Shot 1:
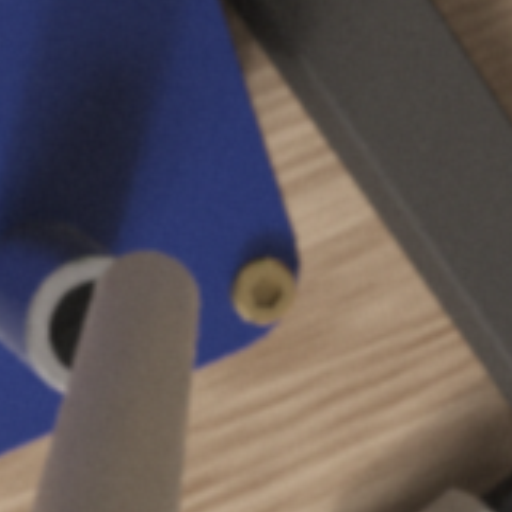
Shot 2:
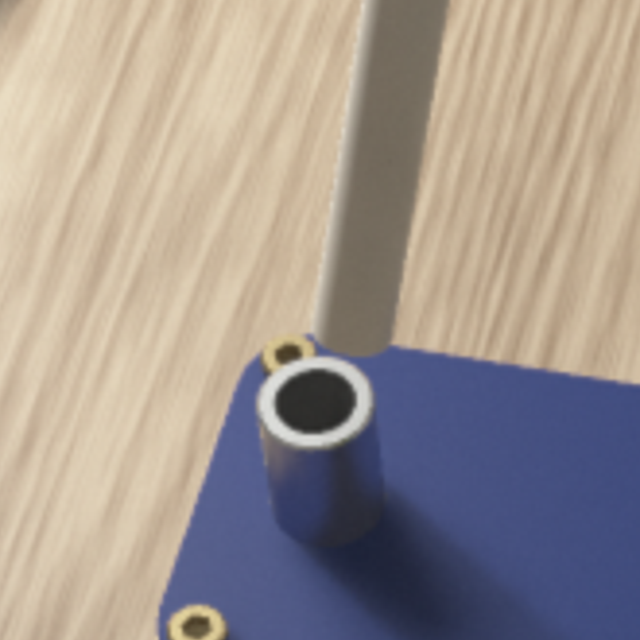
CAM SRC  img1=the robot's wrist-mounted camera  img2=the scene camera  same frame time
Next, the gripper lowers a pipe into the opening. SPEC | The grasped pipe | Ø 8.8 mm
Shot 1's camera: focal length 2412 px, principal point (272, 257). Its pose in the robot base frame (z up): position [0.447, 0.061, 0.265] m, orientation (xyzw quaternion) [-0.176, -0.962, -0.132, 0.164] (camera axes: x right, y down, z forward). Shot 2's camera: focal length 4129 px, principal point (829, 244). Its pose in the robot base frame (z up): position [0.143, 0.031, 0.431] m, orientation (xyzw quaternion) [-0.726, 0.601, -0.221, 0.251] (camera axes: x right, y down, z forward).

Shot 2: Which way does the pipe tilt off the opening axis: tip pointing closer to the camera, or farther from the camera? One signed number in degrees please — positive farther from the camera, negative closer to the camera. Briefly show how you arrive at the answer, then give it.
If it were straight, the pipe would be seen about 38° from end-on
It's seen about 55° from end-on
Its tail end leans 55 - 38 = 17° farther from the camera, so its tip points closer to the camera
Answer: -17
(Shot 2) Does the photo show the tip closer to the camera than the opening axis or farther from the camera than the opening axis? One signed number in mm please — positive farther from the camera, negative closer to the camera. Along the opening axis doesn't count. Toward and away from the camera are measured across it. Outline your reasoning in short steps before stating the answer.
Shot 2: tip at (351, 332), opening at (315, 401)
Shot 1: tip at (146, 302), opening at (96, 328)
Let g be the gap along the axis, d the offset away from shot 2's camera, and s the offset to the right in shot 2
s ≈ 4.8 mm
In shot 2 it looks 6.8 mm out along the axis: 0.61 g + 0.8 d - 0.01 s = 6.8
In shot 1 it looks -4.2 mm across the axis (down is positive): 0.98 d - 0.2 s = -4.2
Solving: g = 15.6 mm, d = -3.3 mm
Answer: -3.3
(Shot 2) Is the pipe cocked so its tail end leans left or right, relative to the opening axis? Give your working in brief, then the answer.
Tip at (351, 332)
30 mm back along its center line: (390, 97)
If it were straight, that would be at (331, 152)
The difference has a component of 66.4 px right
At about 9.78 px/mm, that's 66.4 / 9.78 = 6.8 mm
Its tail end leans asin(6.8 / 30) = 13° that way, so its tip points left
Answer: right
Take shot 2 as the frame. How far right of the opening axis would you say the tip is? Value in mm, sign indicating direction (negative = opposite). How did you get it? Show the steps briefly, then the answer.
Tip at (351, 332), opening at (315, 401)
Gap along the axis ≈ 15.7 mm
Pushed straight in, it lands at (361, 419)
Its miss has a component of 44.1 px right
Scale that way ≈ 9.1 px/mm
Offset = 44.1 / 9.1 = 4.8 mm
Answer: 4.8
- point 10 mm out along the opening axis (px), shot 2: (308, 346)
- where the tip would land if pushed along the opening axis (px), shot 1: (91, 265)
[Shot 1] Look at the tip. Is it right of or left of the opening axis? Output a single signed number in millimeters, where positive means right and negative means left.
-0.4
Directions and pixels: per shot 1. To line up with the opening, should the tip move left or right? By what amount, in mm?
0.4 mm right
